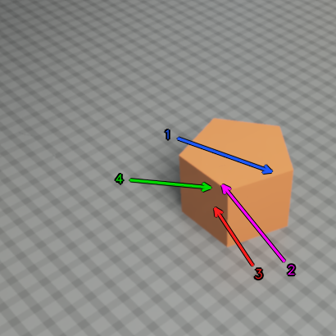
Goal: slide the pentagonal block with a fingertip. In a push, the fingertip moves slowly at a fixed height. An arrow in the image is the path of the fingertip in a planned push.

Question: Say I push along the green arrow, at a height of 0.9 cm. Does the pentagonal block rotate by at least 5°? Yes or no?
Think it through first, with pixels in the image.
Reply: The push goes from (130, 180) to (209, 187).
In the image, it goes mostly right.
The center of mass is at (237, 179). Projected to the push's height, it's at (237, 190).
The push's line passes through the center of mass.
Pushing right, through the center of mass, slides it with almost no turn.
Answer: No
